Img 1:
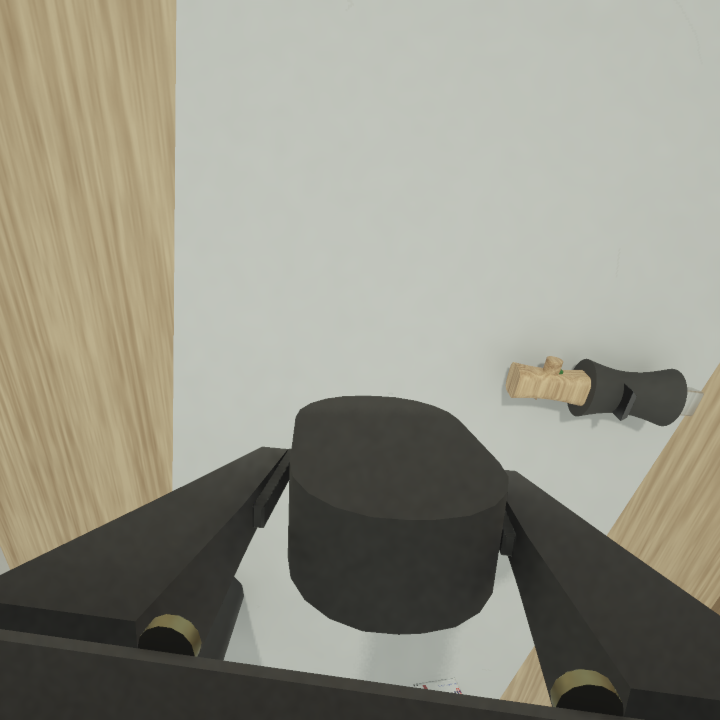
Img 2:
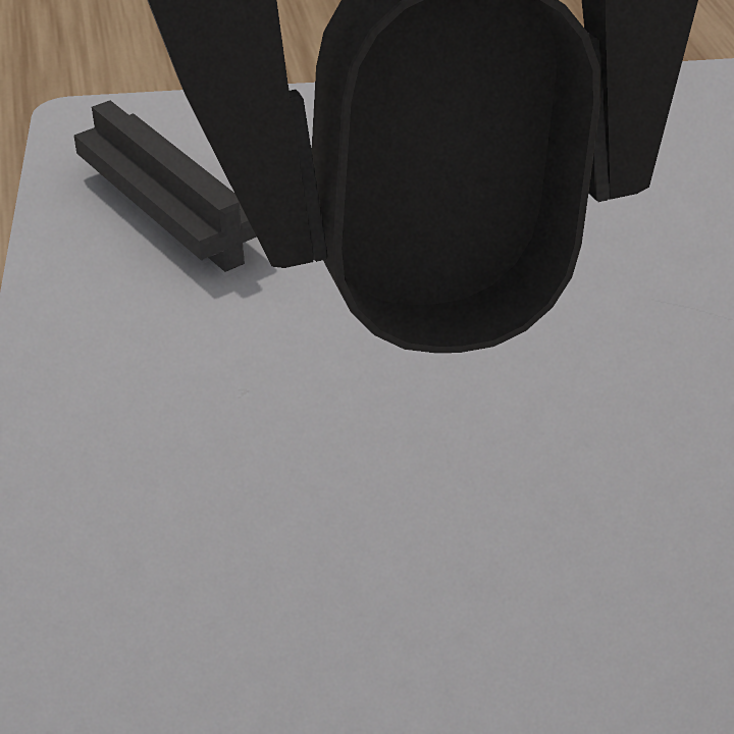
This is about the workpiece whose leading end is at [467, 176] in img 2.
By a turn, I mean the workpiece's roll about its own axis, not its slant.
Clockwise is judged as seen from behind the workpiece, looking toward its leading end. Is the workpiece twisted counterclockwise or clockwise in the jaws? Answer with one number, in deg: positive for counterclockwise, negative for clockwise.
12
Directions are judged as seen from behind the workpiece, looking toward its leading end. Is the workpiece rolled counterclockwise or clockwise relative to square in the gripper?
counterclockwise
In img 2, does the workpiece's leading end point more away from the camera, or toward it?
toward
